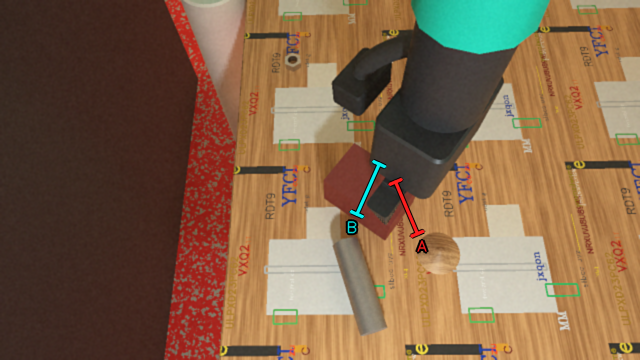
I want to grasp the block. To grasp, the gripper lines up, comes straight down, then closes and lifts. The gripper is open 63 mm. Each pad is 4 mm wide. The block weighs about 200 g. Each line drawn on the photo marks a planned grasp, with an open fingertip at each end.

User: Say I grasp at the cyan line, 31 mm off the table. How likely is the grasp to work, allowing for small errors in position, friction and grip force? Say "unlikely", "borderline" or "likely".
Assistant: likely
